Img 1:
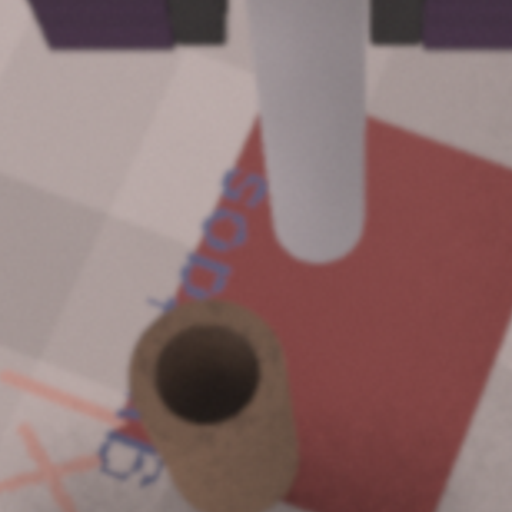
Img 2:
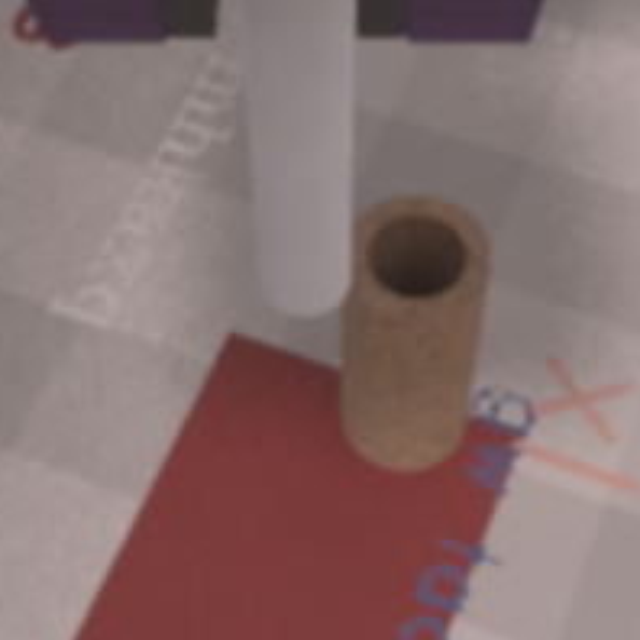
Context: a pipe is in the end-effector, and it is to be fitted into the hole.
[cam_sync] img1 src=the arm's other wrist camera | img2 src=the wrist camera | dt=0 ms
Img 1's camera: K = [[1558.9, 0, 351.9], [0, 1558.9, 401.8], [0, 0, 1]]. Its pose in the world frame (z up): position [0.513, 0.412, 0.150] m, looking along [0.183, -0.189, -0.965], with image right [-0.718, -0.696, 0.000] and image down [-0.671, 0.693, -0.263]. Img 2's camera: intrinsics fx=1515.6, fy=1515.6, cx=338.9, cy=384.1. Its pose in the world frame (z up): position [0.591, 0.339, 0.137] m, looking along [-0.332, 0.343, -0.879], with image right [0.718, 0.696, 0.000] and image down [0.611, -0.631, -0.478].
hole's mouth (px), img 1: [207, 374]
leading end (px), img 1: [318, 220]
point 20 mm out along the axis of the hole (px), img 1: [180, 292]
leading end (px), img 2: [305, 278]
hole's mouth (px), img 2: [416, 256]
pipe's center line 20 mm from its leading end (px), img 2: [299, 111]
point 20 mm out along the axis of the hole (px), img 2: [429, 106]
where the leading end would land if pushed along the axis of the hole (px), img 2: [308, 347]
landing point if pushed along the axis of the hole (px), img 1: [321, 268]

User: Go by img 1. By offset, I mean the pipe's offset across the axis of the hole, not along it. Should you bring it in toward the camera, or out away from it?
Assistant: In toward the camera

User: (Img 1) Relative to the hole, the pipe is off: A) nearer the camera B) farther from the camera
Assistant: B
